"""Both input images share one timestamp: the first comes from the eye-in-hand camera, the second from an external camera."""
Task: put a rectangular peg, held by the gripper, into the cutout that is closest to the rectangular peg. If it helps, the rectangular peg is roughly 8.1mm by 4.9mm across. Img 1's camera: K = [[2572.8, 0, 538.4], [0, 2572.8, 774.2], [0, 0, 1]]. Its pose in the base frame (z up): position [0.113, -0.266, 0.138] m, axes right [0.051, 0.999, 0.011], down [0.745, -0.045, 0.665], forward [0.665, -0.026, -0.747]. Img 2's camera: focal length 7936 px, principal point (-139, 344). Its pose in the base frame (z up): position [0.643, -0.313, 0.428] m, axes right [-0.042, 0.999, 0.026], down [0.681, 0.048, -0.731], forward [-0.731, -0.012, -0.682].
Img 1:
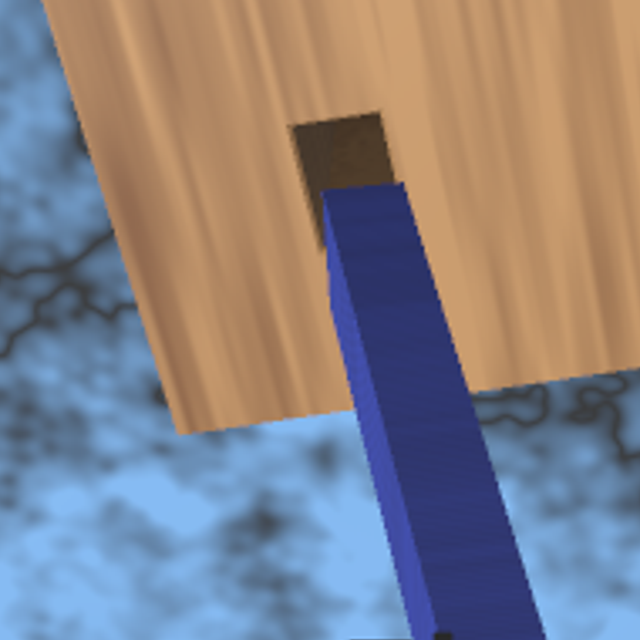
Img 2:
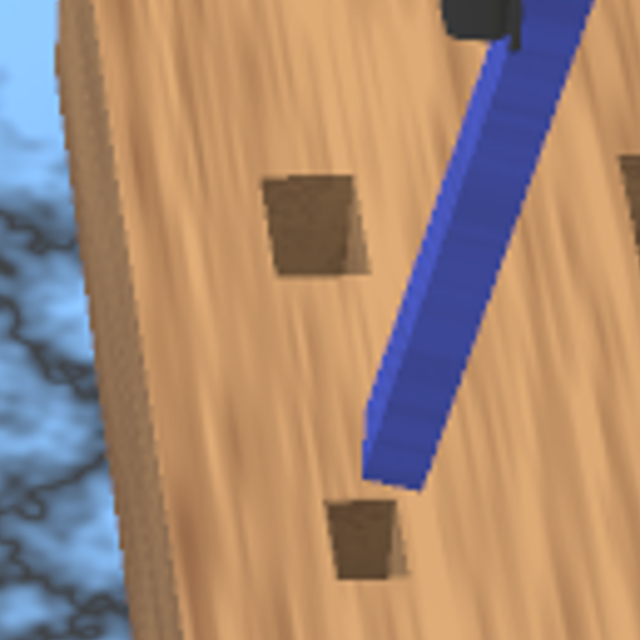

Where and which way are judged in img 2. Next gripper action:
Tilt the rectangular peg's tail end 10° left, pivoting on its tip. Roll it 9° counterclockwise, as seen from its tail end. Shift the rectangular peg 0.0013 m left and 0.0007 m to the near side. Then slide it straight in.
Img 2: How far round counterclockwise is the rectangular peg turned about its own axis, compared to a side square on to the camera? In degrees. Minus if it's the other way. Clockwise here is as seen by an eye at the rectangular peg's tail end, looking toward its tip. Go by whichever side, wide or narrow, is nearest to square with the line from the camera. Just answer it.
11
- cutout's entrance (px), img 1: (350, 183)
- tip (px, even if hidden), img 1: (365, 242)
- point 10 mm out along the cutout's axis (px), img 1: (343, 265)
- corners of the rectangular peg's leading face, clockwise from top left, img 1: (330, 193), (393, 187), (398, 289), (337, 295)
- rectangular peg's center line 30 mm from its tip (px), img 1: (442, 520)
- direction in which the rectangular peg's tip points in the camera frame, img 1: [-0.19, -0.64, 0.75]
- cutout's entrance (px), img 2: (367, 537)
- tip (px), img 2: (391, 455)
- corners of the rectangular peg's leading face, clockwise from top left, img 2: (369, 420), (417, 430), (414, 490), (366, 480)
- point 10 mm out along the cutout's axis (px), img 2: (376, 445)
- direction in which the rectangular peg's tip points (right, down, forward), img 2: [-0.20, 0.72, 0.67]
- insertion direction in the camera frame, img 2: [-0.03, 0.73, 0.68]
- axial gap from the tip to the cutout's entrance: 0.0084 m
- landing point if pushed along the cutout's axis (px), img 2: (384, 532)
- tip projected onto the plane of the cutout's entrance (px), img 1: (370, 174)
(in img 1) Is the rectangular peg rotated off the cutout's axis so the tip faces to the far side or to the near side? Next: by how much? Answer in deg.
far side, 2°
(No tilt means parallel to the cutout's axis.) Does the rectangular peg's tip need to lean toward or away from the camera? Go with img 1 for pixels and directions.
It needs to lean toward the camera.
